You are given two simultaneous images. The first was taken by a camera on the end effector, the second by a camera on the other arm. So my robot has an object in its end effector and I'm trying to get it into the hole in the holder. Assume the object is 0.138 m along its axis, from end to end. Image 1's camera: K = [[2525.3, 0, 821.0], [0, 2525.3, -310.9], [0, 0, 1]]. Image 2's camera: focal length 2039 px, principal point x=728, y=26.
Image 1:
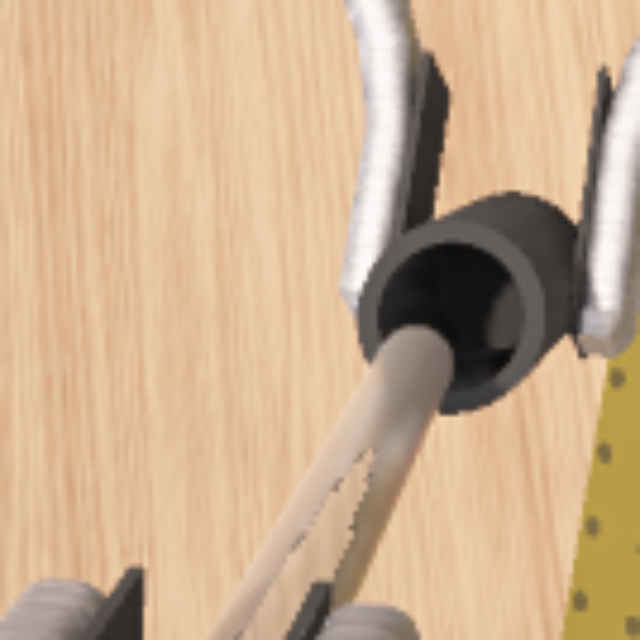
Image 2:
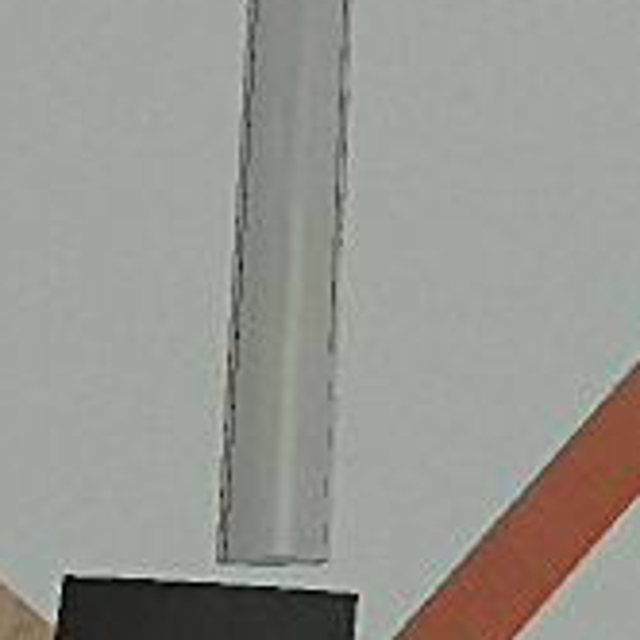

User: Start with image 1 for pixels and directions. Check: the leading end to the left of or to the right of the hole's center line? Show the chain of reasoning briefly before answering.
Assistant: Leading end at x=414, y=365, hole at x=450, y=317
Gap along the axis ≈ 1.5 mm
Pushed straight in, it lands at x=417, y=363
Its miss has a component of 32.2 px to the left
Scale that way ≈ 11.45 px/mm
Offset = 32.2 / 11.45 = 2.8 mm
=> left

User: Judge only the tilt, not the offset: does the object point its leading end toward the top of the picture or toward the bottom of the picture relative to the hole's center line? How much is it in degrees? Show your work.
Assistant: Leading end at x=414, y=365
50 mm back along its center line: x=337, y=517
If it were straight, that would be at x=278, y=468
The difference has a component of 49.4 px toward the bottom of the picture
At about 15.49 px/mm, that's 49.4 / 15.49 = 3.2 mm
Its tail end leans asin(3.2 / 50) = 4° that way, so its leading end points toward the top of the picture
=> up, 4°

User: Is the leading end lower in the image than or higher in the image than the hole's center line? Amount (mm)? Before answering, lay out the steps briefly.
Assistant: Leading end at x=414, y=365, hole at x=450, y=317
Gap along the axis ≈ 1.5 mm
Pushed straight in, it lands at x=417, y=363
Its miss has a component of 46.3 px toward the bottom of the picture
Scale that way ≈ 11.78 px/mm
Offset = 46.3 / 11.78 = 3.9 mm
=> lower, 3.9 mm

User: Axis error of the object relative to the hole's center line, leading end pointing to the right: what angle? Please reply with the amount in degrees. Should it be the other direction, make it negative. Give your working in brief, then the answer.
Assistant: Leading end at x=414, y=365
50 mm back along its center line: x=337, y=517
If it were straight, that would be at x=278, y=468
The difference has a component of 59.2 px to the right
At about 14.93 px/mm, that's 59.2 / 14.93 = 4.0 mm
Its tail end leans asin(4.0 / 50) = 5° that way, so its leading end points to the left
=> -5
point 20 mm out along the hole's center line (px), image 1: x=408, y=347
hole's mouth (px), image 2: x=213, y=584
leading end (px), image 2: x=274, y=562
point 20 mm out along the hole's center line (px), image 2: x=256, y=240
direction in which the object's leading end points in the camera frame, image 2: [0.02, 0.95, -0.32]
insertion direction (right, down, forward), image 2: [-0.06, 0.96, -0.26]
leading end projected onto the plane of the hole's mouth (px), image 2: x=271, y=587

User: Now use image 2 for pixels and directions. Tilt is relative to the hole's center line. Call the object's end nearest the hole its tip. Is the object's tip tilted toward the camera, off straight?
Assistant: Yes.

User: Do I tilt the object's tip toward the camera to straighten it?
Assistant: No.
